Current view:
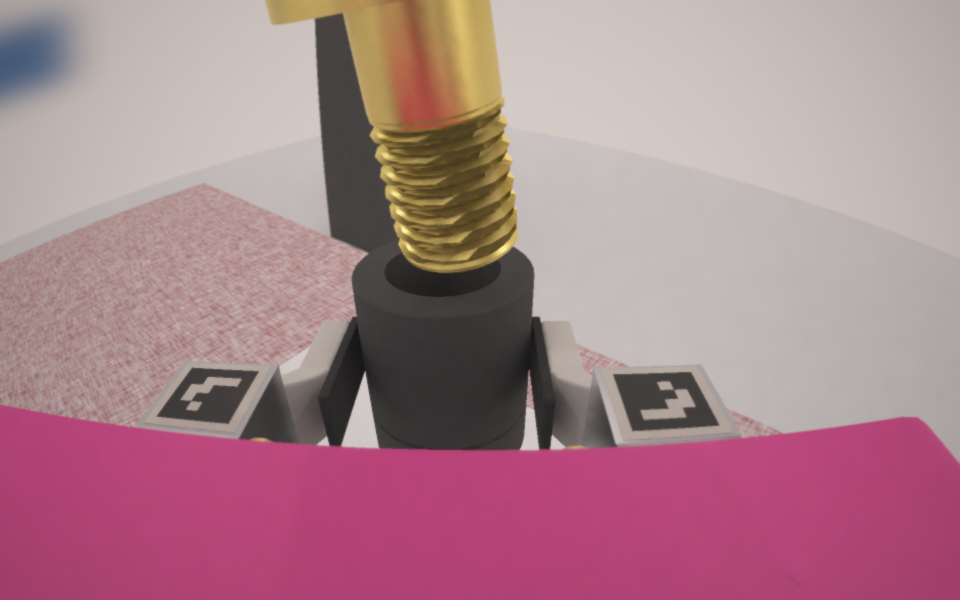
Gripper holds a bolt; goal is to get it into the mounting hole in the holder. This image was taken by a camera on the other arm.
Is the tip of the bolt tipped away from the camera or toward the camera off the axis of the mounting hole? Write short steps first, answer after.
If it were straight, the bolt would be seen about 66° from end-on
It's seen about 58° from end-on
Its back end leans 66 - 58 = 8° toward the camera, so its tip points away from the camera
Answer: Away
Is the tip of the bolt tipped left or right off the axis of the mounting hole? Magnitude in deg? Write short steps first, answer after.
Tip at (460, 239)
30 mm back along its center line: (426, 60)
If it were straight, that would be at (457, 53)
The difference has a component of 30.5 px left
At about 7.1 px/mm, that's 30.5 / 7.1 = 4.3 mm
Its back end leans asin(4.3 / 30) = 8° that way, so its tip points right
Answer: 8° right
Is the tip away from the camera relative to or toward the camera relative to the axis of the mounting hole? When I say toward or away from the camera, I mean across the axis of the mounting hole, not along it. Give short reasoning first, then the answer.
Tip at (460, 239), mounting hole at (442, 267)
Gap along the axis ≈ 8.0 mm
Pushed straight in, it lands at (461, 282)
Its miss has a component of 15.7 px toward the camera
Scale that way ≈ 2.63 px/mm
Offset = 15.7 / 2.63 = 6.0 mm
Answer: Toward
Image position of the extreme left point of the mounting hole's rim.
(384, 269)
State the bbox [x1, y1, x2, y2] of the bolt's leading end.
[406, 211, 515, 272]
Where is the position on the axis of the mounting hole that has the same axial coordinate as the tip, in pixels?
(440, 226)
